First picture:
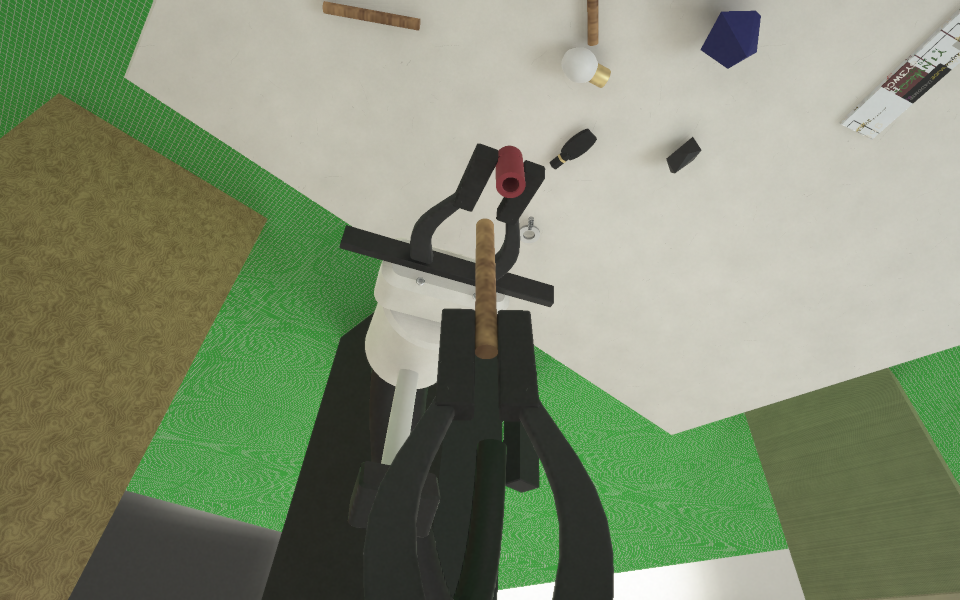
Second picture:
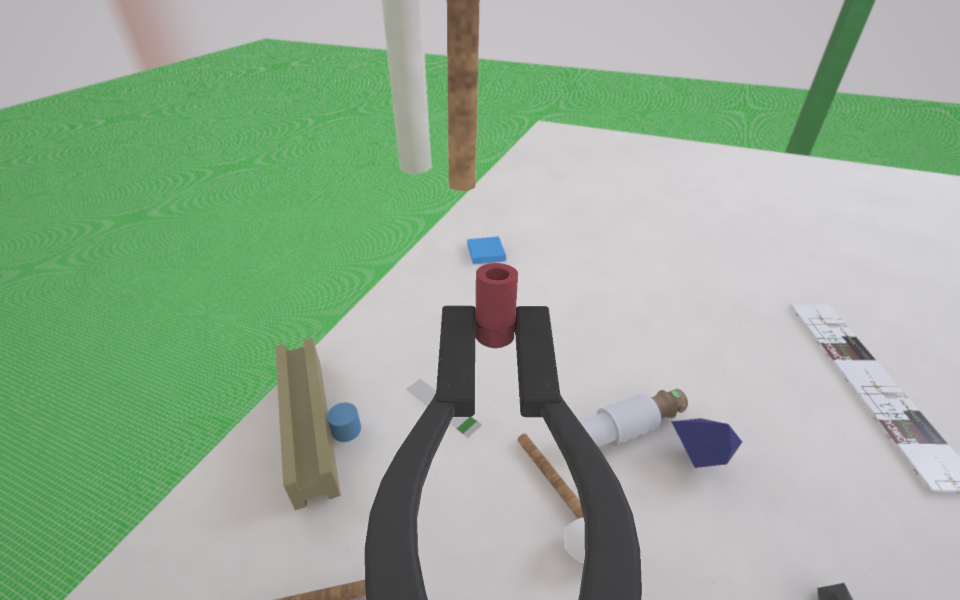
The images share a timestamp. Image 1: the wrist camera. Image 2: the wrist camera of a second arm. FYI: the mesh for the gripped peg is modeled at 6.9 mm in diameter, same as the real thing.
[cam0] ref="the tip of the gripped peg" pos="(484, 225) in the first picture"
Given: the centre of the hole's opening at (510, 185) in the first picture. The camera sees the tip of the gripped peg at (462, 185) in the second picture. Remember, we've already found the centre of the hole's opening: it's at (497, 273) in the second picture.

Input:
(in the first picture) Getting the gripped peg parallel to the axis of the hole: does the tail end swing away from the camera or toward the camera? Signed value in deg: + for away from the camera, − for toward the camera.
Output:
-1

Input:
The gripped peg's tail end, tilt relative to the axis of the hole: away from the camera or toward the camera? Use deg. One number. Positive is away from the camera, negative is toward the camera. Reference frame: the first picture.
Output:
1

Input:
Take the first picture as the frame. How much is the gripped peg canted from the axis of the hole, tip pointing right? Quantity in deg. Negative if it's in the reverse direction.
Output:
-1

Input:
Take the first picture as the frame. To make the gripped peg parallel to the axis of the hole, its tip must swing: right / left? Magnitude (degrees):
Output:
right, 1°

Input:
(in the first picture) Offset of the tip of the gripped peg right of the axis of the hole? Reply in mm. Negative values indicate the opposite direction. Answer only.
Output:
-11

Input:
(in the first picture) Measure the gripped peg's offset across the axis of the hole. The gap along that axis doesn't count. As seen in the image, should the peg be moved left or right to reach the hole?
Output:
Right
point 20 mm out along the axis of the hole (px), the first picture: (512, 212)
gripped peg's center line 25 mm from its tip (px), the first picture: (485, 269)
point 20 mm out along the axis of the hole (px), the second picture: (499, 209)
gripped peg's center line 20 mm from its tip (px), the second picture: (462, 103)
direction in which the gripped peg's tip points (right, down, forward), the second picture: [-0.03, 0.83, 0.56]
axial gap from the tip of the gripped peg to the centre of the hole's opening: 28 mm
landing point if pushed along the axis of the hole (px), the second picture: (463, 280)
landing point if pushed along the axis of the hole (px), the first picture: (485, 186)
